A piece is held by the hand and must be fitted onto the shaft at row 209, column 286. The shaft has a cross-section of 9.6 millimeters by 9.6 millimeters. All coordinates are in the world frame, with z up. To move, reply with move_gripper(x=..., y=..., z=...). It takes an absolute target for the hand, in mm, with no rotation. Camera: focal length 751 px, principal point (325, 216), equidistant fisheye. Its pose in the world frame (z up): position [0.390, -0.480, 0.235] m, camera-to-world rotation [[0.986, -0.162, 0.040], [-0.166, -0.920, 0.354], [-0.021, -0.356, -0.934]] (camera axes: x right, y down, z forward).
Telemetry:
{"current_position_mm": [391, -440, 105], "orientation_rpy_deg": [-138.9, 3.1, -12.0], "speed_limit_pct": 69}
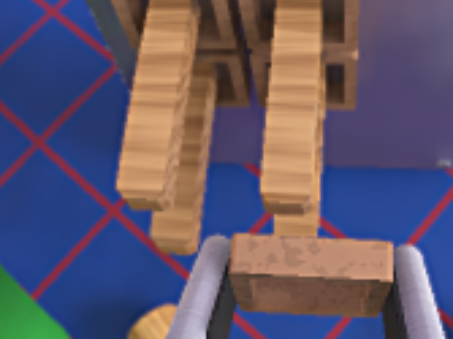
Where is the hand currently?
[391, -440, 105]
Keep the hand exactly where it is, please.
move_gripper(x=391, y=-440, z=105)
